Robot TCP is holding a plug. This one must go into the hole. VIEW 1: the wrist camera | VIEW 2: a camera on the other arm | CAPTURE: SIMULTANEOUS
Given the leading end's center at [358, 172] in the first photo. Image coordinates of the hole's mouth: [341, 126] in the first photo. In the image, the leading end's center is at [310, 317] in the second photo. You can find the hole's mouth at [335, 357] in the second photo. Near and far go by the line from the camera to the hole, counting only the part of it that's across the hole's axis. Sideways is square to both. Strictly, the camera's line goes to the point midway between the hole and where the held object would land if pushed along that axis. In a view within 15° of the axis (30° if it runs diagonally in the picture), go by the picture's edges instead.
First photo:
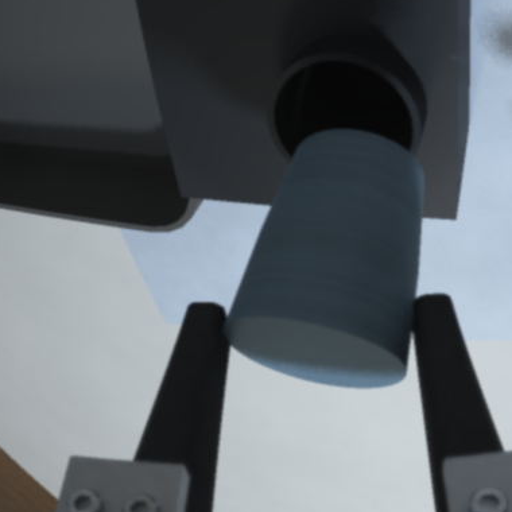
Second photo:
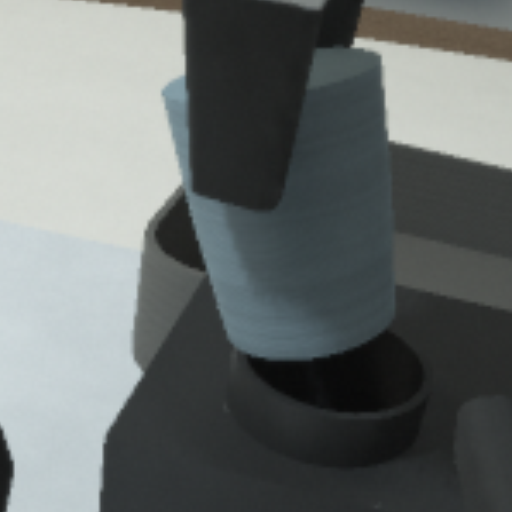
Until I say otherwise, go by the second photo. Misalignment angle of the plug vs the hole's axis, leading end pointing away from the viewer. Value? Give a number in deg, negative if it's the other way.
-2.3
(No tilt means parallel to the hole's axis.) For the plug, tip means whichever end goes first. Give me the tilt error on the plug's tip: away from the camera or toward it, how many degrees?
Toward the camera, 2.3°
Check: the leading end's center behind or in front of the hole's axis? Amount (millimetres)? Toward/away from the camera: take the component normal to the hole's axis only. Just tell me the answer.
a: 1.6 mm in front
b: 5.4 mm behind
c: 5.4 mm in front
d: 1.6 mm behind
c
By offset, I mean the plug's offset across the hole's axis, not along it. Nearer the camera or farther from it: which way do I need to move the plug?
Farther from it.
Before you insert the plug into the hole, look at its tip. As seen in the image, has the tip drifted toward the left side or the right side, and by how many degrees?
The right side, 18.9 degrees
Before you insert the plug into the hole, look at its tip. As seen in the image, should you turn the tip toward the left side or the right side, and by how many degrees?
The left side, 18.9 degrees
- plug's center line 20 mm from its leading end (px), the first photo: [338, 255]
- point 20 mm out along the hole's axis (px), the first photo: [317, 177]
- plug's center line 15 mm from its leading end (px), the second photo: [296, 233]
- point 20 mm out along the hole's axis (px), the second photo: [357, 257]
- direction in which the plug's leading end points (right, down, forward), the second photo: [0.14, 0.95, 0.28]
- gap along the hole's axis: 10.0 mm
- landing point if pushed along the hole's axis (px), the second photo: [300, 367]
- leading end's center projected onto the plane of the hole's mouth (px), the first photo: [368, 147]
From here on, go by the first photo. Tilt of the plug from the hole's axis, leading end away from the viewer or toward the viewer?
toward
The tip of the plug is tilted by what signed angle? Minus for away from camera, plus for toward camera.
+18.0°
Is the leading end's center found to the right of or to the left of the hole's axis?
right
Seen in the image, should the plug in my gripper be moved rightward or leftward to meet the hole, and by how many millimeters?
Leftward, 7.2 mm
